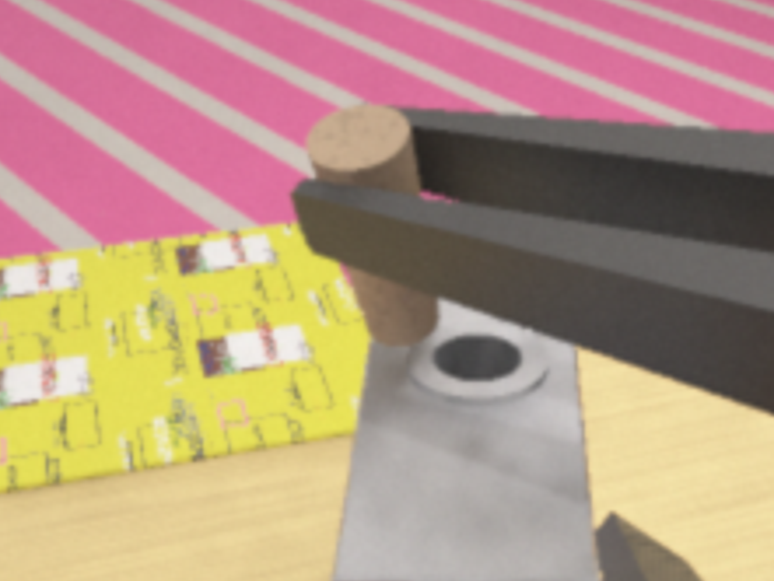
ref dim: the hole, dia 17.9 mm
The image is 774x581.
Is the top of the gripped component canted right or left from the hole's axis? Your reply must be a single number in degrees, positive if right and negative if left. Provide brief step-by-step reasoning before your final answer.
Bottom at [403, 319]
30 mm back along its center line: [373, 198]
If it were straight, that would be at [397, 175]
The difference has a component of 23.5 px left
At about 5.52 px/mm, that's 23.5 / 5.52 = 4.3 mm
Its top leans asin(4.3 / 30) = 8° that way, so its bottom points right
=> -8
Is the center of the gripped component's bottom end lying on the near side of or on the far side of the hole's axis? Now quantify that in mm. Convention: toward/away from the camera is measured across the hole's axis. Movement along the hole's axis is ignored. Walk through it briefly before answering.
Bottom at [403, 319], hole at [477, 357]
Gap along the axis ≈ 3.1 mm
Pushed straight in, it lands at [403, 333]
Its miss has a component of 24.8 px to the far side
Scale that way ≈ 2.64 px/mm
Offset = 24.8 / 2.64 = 9.4 mm
=> 9.4 mm to the far side
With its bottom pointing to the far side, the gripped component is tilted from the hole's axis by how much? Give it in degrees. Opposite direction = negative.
14
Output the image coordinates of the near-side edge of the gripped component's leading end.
[404, 346]
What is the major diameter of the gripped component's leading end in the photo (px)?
75
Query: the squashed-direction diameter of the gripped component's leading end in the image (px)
52
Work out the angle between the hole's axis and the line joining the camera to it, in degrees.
58
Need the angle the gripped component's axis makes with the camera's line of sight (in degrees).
47
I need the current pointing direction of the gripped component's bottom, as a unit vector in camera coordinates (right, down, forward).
[0.12, 0.57, 0.81]
